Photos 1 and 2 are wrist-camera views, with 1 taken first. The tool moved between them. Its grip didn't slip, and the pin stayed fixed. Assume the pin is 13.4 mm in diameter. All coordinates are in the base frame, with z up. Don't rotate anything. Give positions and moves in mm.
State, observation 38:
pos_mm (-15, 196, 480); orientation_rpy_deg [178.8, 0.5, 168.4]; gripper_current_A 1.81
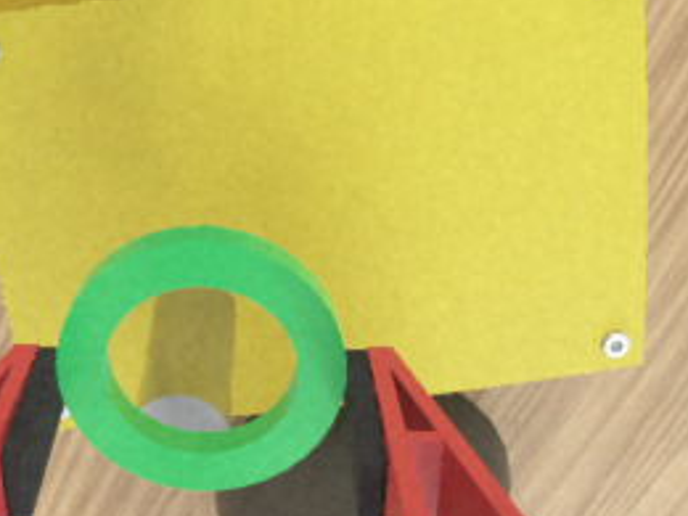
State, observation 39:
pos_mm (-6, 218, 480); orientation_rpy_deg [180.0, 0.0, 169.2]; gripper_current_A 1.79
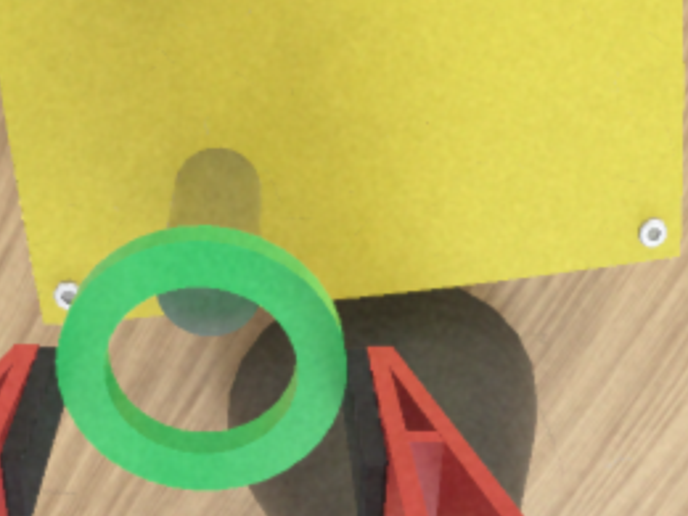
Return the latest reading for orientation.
[180.0, 0.0, 169.2]
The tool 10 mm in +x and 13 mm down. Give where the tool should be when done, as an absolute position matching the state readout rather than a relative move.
(4, 218, 467)
